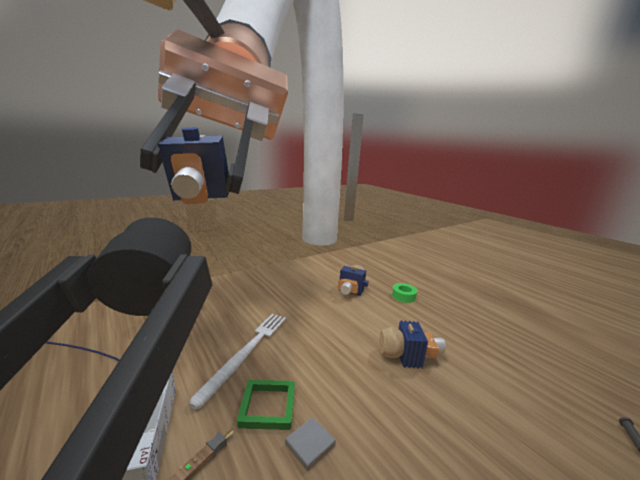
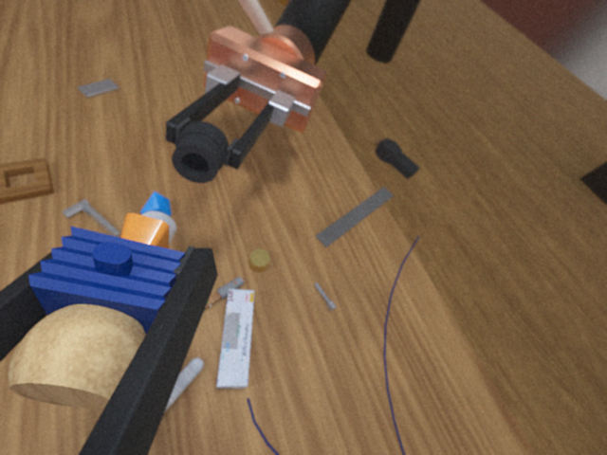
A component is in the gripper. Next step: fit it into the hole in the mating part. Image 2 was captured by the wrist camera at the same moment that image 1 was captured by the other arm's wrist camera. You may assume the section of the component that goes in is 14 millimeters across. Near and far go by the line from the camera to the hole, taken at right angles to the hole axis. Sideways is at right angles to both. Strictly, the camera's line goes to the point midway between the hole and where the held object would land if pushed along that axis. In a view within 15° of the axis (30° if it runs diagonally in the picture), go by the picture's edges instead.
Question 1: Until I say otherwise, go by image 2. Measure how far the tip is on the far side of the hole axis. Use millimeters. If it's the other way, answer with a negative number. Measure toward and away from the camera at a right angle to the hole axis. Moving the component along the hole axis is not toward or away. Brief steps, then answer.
Image 2: tip at (159, 223), hole at (195, 164)
Image 1: tip at (185, 186), hole at (157, 245)
Let g be the gap along the axis, d the offset away from image 2's camera, and s the offset to the right in image 2
s ≈ -2.7 mm
In image 2 it looks 27.8 mm out along the axis: 0.61 g + 0.79 d + 0.01 s = 27.8
In image 1 it looks 33.3 mm out along the axis: 0.59 g - 0.52 d - 0.63 s = 33.3
Solving: g = 50.3 mm, d = -3.6 mm
=> -3.6
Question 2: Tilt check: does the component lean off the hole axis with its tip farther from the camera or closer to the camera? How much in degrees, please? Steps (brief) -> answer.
Tip at (159, 223)
50 mm back along its center line: (91, 346)
If it were straight, that would be at (96, 345)
The difference has a component of 1.7 px farther from the camera
At about 1.32 px/mm, that's 1.7 / 1.32 = 1.3 mm
Its back end leans asin(1.3 / 50) = 1° that way, so its tip points closer to the camera
=> 1° closer
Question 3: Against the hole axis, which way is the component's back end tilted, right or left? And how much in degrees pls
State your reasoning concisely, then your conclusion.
Tip at (159, 223)
50 mm back along its center line: (91, 346)
If it were straight, that would be at (96, 345)
The difference has a component of 4.3 px left
At about 4.02 px/mm, that's 4.3 / 4.02 = 1.1 mm
Its back end leans asin(1.1 / 50) = 1° that way, so its tip points right
=> 1° left
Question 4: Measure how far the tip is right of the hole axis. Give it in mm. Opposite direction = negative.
-2.7
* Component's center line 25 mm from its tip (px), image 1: (195, 171)
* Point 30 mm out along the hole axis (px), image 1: (175, 211)
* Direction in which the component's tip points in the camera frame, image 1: [0.15, 0.50, -0.85]
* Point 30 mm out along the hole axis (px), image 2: (178, 199)
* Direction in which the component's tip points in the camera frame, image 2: [0.03, -0.71, 0.70]
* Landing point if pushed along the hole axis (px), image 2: (192, 157)
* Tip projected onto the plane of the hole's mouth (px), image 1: (159, 235)
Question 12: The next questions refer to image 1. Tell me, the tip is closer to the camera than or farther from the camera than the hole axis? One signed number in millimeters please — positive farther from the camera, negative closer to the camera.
-4.5
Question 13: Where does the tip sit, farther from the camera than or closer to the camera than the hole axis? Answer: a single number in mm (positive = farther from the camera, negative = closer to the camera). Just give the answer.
-4.5
